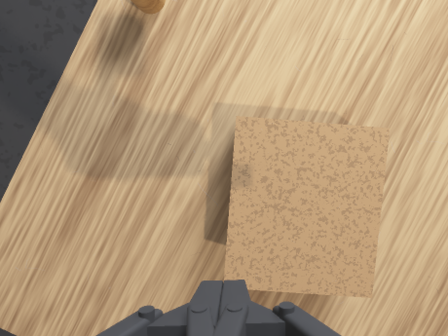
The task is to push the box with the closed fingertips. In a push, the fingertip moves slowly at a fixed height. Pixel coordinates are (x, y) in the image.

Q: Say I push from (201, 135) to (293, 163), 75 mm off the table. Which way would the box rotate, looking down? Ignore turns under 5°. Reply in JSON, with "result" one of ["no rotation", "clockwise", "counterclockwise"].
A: {"result": "clockwise"}

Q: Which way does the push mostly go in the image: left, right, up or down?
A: right
